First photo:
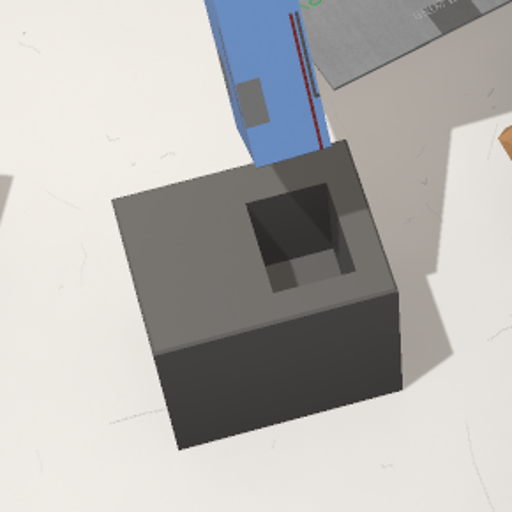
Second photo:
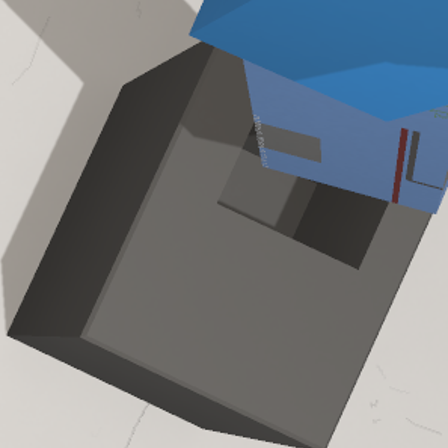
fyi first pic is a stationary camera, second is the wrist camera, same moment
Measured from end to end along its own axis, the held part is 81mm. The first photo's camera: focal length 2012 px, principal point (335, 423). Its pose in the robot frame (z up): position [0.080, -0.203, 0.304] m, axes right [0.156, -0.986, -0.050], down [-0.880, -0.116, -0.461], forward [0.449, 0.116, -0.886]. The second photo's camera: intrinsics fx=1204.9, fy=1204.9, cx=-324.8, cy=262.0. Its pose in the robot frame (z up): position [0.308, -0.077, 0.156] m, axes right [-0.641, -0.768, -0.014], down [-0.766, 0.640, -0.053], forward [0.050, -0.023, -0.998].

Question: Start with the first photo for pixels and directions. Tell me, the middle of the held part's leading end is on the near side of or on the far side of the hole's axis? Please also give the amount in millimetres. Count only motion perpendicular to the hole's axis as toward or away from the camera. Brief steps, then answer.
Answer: The first photo: tip at (283, 138), hole at (300, 237)
The second photo: tip at (369, 136), hole at (311, 183)
Let g be the gap along the axis, d the offset away from the first photo's camera, and s the offset to the right in the first photo
s ≈ -0.8 mm
In the first photo it looks 17.1 mm out along the axis: 0.55 g + 0.84 d = 17.1
In the second photo it looks 6.6 mm out along the axis: 0.47 g - 0.59 d + 0.66 s = 6.6
Solving: g = 22.4 mm, d = 5.7 mm
So: Far side, 5.7 mm
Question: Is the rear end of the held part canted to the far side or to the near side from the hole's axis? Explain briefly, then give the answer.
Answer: If it were straight, the held part would be seen about 36° from end-on
It's seen about 65° from end-on
Its rear end leans 65 - 36 = 29° to the far side, so its tip points to the near side
So: Far side
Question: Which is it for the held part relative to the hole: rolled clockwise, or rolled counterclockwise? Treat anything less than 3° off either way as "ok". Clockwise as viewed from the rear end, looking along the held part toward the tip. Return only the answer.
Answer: ok
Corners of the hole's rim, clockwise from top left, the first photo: (245, 203), (326, 182), (356, 271), (273, 293)
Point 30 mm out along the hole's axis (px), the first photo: (288, 138)
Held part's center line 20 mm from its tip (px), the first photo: (257, 30)
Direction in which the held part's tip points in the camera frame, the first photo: [0.20, 0.81, 0.55]
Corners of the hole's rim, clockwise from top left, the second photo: (265, 97), (406, 163), (358, 269), (216, 203)
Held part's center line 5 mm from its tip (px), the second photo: (370, 121)
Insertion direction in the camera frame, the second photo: [0.01, 0.05, 1.00]
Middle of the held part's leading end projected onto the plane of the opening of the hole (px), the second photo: (271, 163)
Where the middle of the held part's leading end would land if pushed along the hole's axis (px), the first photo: (292, 211)
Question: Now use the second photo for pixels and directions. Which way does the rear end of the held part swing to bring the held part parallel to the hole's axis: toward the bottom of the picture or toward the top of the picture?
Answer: Down
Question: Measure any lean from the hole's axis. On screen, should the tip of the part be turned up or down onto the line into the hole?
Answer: up
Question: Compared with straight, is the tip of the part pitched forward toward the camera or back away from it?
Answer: The tip is pitched back away from the camera.
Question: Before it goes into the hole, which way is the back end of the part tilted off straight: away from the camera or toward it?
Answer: The back end is tilted 25° toward the camera.
